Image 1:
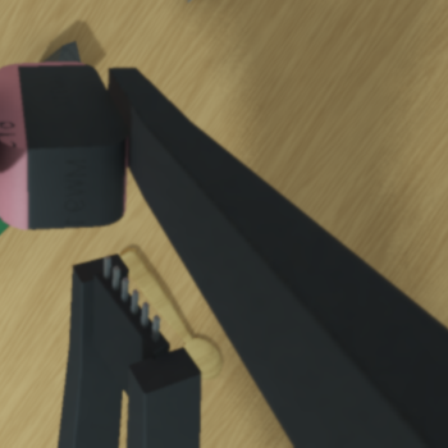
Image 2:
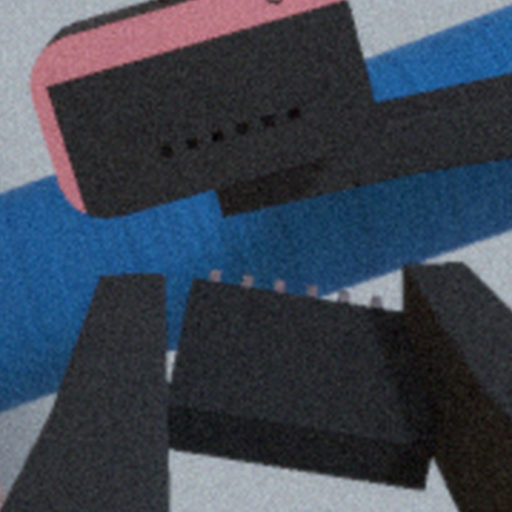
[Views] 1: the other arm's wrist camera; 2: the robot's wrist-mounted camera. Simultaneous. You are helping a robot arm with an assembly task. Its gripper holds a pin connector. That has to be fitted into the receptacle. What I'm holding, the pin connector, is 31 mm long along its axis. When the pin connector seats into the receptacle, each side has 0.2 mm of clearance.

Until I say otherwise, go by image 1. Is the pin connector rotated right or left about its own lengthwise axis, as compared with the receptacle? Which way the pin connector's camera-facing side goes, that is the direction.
Right

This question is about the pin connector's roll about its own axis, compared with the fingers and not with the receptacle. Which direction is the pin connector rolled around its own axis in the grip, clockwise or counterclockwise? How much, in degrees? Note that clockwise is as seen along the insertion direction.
9° clockwise

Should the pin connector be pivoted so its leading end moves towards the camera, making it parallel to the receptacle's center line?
No

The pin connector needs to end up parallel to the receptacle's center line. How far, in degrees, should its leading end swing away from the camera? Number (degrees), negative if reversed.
+8

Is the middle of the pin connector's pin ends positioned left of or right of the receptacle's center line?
Right
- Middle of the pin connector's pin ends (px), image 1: (130, 285)
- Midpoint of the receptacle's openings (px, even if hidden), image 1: (80, 167)
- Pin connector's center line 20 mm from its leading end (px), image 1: (127, 347)
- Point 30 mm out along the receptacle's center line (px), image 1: (78, 284)
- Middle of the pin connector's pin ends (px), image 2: (295, 287)
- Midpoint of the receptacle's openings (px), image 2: (229, 133)
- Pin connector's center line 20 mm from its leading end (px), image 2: (295, 379)
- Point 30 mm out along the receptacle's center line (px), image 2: (246, 196)
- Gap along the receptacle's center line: 29 mm
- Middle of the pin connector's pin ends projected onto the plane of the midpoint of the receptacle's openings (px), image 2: (269, 210)
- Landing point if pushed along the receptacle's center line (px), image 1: (135, 171)
